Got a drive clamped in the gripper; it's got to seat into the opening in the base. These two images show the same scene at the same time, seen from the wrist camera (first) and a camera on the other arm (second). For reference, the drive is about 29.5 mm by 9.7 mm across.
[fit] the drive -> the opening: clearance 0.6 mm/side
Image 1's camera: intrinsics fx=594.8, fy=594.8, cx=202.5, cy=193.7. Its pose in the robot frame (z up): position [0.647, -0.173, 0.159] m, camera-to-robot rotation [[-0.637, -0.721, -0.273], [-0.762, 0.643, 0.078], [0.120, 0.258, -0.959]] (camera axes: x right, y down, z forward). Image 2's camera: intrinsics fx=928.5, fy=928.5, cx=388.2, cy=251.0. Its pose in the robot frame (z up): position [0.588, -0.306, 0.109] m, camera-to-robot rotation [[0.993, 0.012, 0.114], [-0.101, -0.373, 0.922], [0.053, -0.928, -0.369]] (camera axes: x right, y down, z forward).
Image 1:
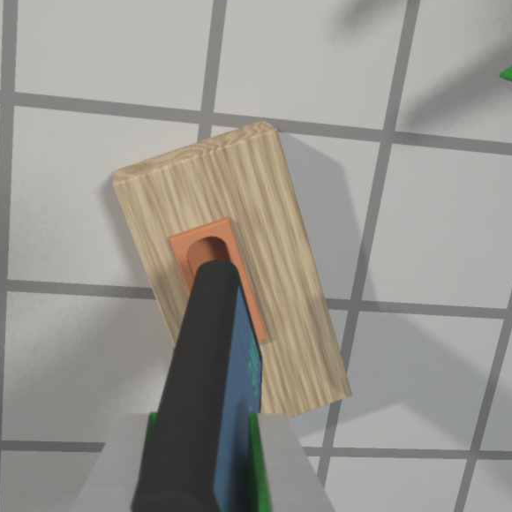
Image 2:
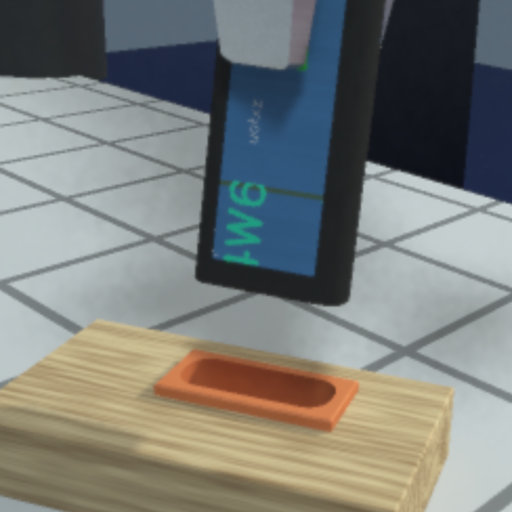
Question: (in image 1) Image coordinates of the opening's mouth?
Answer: [220, 291]

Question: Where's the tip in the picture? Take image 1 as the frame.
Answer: [229, 317]

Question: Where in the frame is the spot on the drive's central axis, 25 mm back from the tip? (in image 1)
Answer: [220, 387]

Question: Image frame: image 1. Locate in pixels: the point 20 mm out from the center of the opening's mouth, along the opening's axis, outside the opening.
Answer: [233, 327]

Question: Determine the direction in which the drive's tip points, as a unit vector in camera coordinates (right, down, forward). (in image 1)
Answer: [0.11, -0.32, 0.94]

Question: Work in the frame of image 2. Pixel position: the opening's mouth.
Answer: [257, 382]

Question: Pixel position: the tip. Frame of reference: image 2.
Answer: [270, 290]

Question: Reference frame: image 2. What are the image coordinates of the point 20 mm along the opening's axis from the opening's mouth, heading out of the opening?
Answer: [257, 286]

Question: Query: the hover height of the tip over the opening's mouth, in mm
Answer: 19.7 mm

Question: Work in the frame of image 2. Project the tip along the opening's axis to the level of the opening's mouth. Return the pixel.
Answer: [270, 384]

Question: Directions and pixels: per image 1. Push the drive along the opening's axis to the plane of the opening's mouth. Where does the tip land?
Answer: [217, 282]

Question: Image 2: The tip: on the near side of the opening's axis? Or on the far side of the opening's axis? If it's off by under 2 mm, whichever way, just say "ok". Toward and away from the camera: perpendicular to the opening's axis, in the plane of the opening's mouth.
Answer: ok

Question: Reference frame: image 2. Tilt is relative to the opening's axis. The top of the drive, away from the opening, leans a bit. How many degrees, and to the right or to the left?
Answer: 6° to the right

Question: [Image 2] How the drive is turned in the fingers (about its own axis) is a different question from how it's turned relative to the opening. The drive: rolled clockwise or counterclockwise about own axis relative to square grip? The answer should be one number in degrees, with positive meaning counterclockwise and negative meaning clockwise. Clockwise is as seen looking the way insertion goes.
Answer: 15

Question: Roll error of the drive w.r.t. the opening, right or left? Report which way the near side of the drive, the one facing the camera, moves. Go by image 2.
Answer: Left

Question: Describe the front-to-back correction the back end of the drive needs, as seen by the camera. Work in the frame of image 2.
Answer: Leaning toward the camera

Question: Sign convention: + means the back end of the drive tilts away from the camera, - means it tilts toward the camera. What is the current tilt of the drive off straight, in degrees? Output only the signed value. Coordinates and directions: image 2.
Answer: +13
